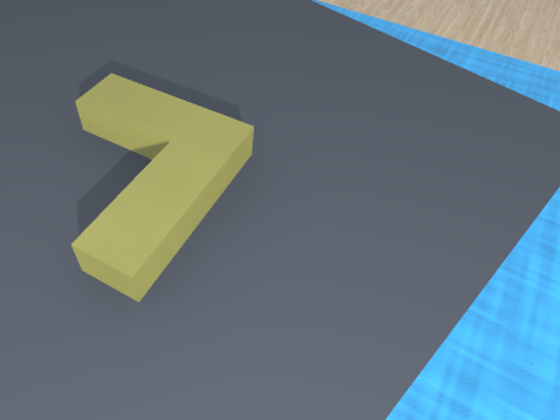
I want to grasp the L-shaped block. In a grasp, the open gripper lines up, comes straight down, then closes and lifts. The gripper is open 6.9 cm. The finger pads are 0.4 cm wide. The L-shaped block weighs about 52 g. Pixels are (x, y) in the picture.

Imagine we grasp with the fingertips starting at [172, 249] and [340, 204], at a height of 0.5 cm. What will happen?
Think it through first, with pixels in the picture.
Way in: a finger hits the L-shaped block at [163, 228].
Answer: A finger hits the L-shaped block on the way in.
